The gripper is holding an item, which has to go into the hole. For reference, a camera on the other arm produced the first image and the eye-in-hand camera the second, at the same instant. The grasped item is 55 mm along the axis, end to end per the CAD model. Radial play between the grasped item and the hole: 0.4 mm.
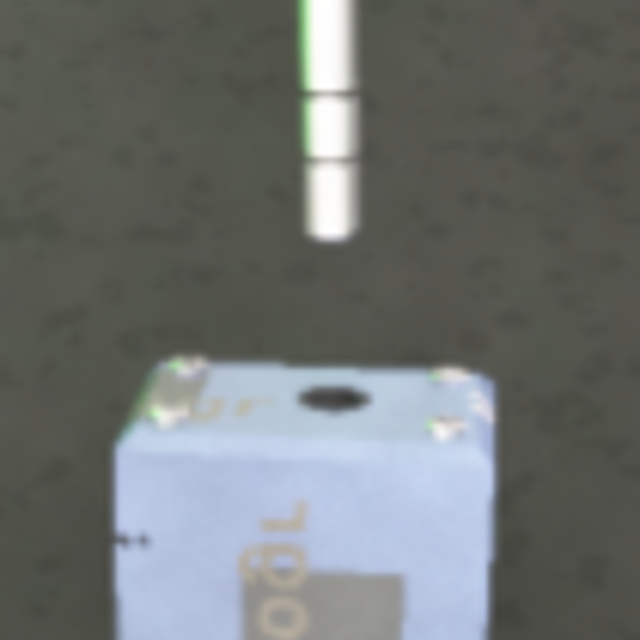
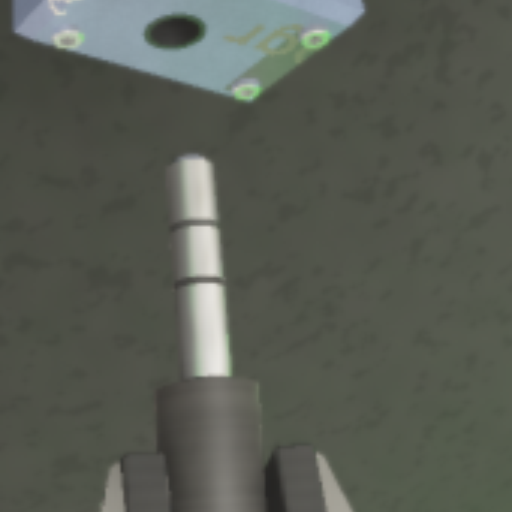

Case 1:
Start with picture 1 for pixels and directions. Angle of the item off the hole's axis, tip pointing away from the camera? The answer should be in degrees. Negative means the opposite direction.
-3
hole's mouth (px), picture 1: (333, 399)
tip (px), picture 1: (332, 237)
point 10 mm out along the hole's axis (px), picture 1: (334, 319)
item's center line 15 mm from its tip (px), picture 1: (330, 108)
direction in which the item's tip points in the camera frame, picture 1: [0.03, 0.96, 0.28]
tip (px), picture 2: (188, 162)
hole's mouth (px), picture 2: (175, 32)
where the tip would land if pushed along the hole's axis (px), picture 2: (175, 35)
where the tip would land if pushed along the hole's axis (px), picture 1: (329, 396)
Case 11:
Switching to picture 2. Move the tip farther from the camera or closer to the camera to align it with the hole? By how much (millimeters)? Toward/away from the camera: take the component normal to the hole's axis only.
0.9 mm closer
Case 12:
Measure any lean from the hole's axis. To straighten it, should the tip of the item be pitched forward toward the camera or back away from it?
The tip should be pitched back away from the camera.
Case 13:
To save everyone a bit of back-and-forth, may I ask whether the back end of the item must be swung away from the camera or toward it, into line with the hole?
Toward
